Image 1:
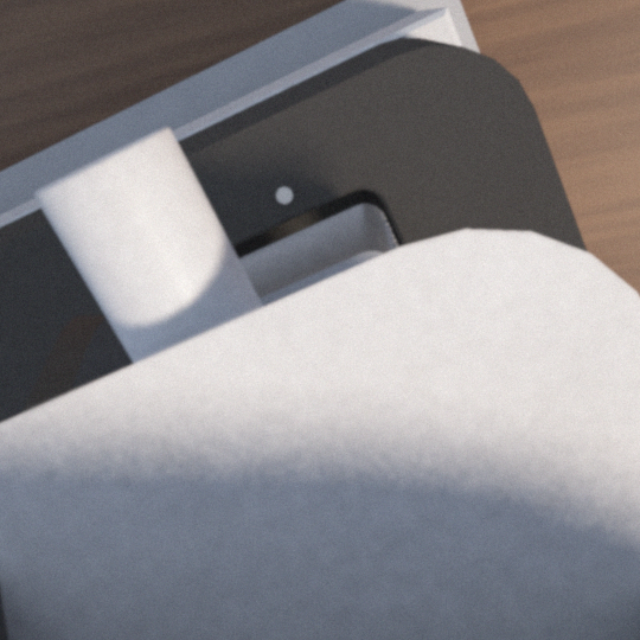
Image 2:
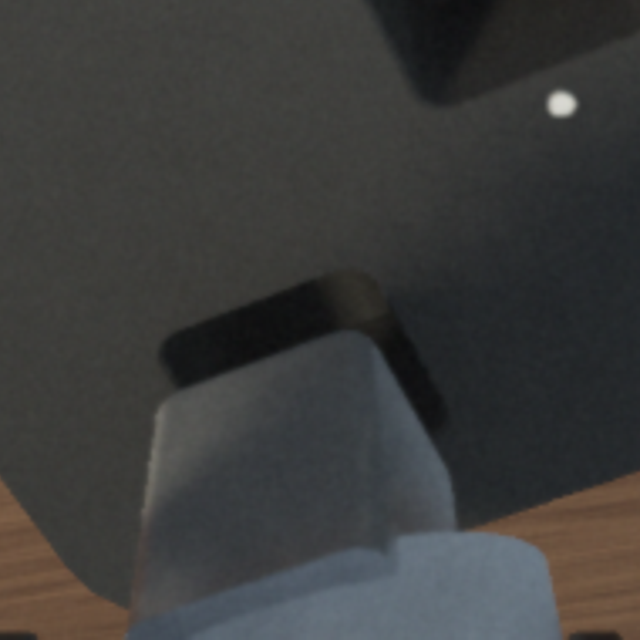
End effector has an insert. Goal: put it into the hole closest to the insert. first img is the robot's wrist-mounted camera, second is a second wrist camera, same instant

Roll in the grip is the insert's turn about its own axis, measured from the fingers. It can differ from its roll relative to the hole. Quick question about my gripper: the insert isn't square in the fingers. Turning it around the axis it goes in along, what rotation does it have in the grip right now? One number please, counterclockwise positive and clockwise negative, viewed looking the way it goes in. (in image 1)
25°
